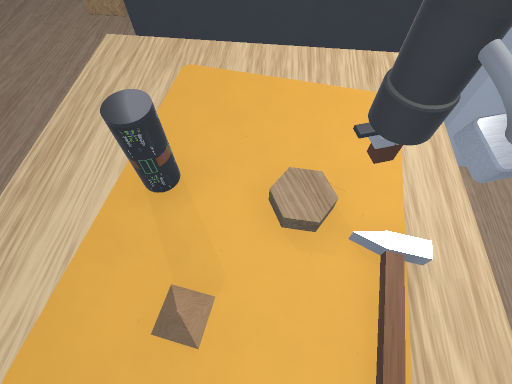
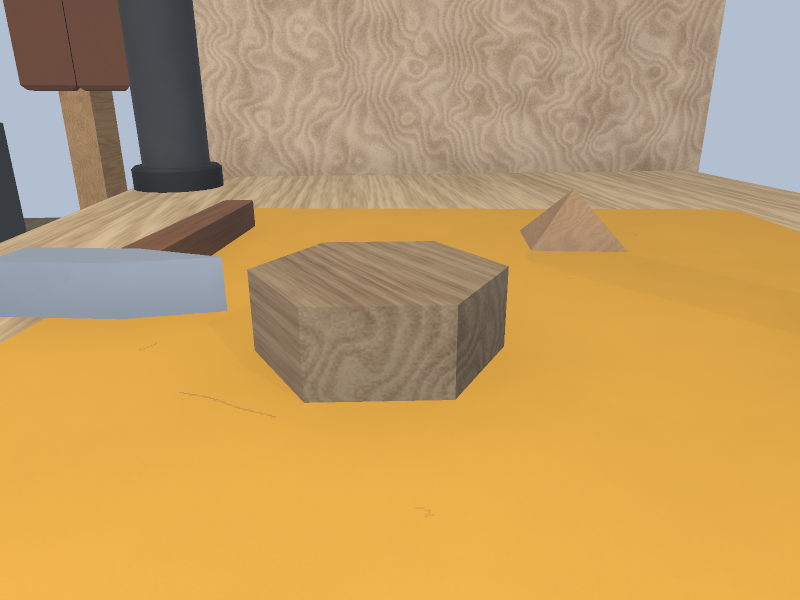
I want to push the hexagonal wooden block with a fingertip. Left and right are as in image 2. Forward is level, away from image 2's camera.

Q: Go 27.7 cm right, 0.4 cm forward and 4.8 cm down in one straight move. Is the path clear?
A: No
